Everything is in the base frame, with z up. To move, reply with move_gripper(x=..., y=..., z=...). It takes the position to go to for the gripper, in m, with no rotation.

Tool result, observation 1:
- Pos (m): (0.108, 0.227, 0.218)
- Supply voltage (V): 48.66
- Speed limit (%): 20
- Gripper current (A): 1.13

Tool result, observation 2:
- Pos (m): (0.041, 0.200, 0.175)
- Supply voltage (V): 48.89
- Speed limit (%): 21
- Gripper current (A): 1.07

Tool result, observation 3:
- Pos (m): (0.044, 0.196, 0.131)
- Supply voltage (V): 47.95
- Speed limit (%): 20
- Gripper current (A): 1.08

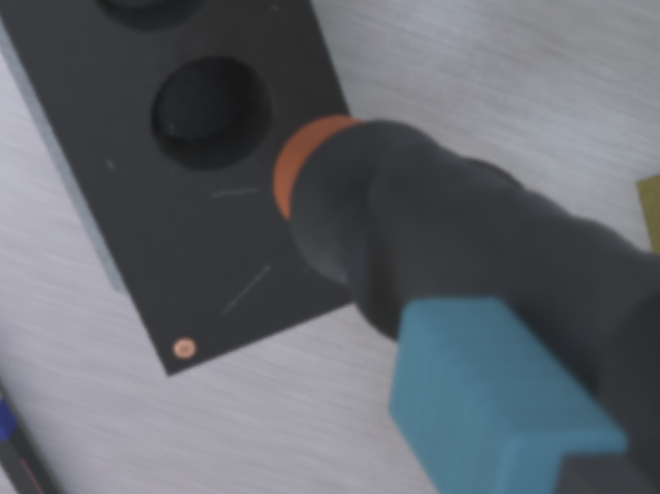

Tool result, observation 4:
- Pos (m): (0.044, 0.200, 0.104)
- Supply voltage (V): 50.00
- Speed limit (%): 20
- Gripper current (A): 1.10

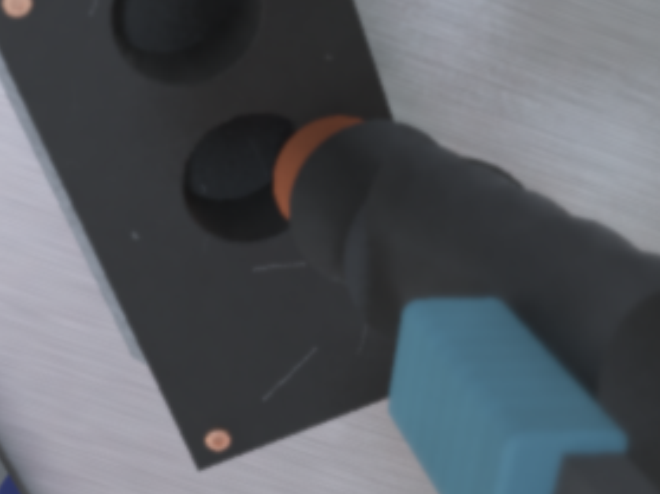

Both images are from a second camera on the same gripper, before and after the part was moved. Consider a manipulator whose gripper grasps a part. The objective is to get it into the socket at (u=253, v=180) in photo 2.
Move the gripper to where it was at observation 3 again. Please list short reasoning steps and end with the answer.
Now at (0.044, 0.200, 0.104)
Move by (0.000, -0.004, 0.027)
x: 0.044 + 0.000 = 0.044
y: 0.200 - 0.004 = 0.196
z: 0.104 + 0.027 = 0.131
Final answer: move_gripper(x=0.044, y=0.196, z=0.131)

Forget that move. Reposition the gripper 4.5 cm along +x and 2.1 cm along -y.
move_gripper(x=0.089, y=0.179, z=0.104)
